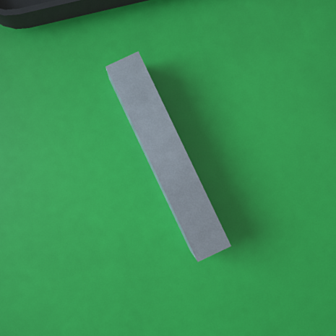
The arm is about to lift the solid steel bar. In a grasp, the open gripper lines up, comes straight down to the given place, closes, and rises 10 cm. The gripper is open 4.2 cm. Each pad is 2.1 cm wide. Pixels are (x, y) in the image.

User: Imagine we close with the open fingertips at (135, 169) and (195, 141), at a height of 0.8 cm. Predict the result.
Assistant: It's held firmly, and lifts cleanly.
